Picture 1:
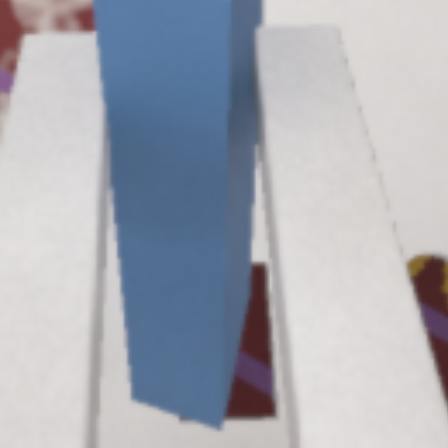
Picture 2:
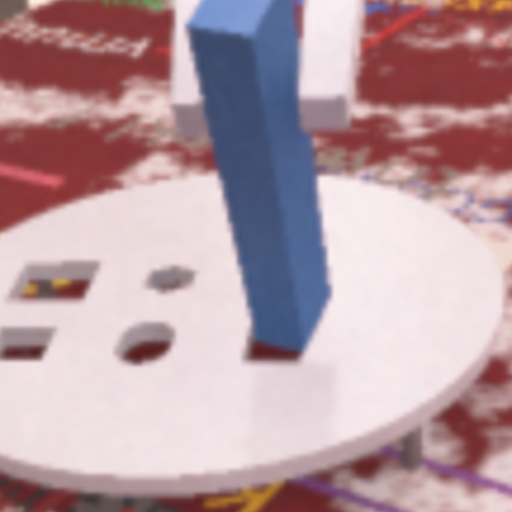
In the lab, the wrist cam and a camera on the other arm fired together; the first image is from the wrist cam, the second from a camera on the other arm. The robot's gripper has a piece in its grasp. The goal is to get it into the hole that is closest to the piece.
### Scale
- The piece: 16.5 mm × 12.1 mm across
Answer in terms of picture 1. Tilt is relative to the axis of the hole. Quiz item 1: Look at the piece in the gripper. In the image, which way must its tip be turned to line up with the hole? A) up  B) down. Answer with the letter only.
A
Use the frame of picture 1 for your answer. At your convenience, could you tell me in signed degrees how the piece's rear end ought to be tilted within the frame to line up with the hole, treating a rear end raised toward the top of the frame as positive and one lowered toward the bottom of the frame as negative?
-22°
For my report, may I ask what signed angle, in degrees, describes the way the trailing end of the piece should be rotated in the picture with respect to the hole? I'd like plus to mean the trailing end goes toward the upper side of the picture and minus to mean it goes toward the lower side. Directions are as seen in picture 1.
-22°
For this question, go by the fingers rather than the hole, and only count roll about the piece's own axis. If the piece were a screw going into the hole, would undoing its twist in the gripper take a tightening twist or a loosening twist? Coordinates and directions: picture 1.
It would take a loosening twist of 17 degrees.
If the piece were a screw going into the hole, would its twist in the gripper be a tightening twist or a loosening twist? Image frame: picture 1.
It would be a tightening twist of 17 degrees.
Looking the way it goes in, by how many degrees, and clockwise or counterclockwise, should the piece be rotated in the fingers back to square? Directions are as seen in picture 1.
It should be rotated 17° counterclockwise back to square.
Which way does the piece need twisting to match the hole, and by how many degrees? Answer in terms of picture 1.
Counterclockwise, 17°
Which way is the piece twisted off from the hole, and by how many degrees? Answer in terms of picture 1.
Clockwise, 17°
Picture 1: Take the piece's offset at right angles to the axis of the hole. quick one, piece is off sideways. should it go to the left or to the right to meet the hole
to the right
